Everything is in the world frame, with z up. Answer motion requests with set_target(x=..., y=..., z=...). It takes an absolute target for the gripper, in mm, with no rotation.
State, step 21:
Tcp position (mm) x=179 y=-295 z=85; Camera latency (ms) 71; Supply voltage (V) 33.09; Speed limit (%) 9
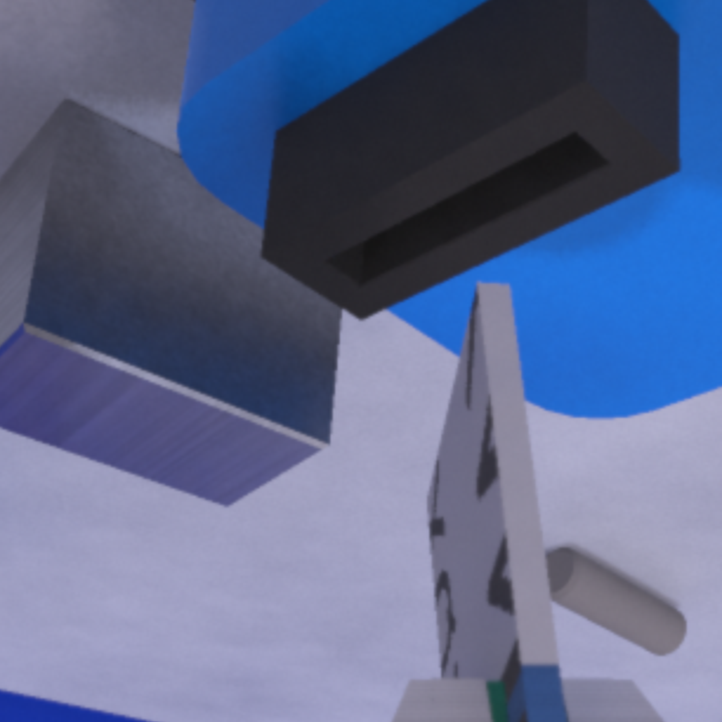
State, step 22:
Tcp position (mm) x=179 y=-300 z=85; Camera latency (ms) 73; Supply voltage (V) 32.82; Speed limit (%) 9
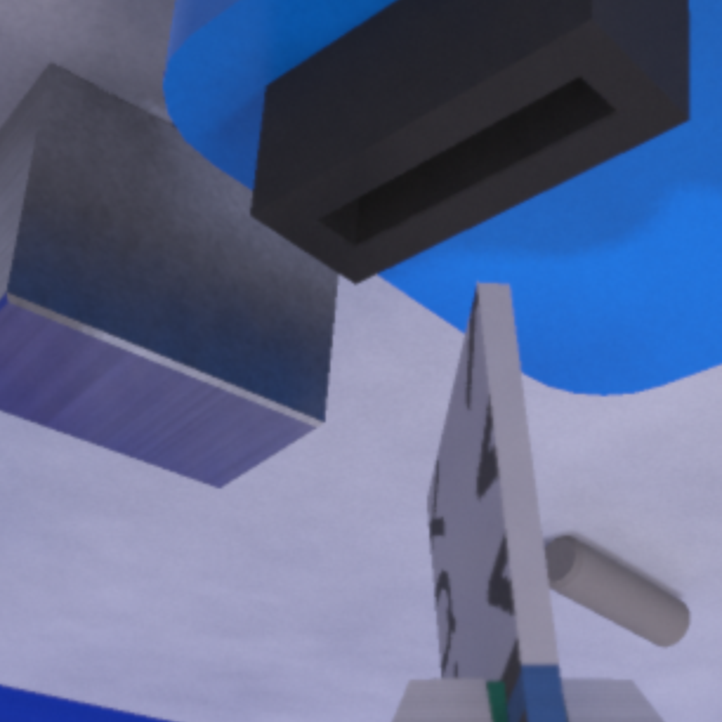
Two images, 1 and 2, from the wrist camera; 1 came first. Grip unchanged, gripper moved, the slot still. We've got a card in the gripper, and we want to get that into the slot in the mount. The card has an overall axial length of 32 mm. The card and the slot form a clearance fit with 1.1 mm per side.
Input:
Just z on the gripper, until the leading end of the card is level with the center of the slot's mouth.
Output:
set_target(x=179, y=-300, z=66)
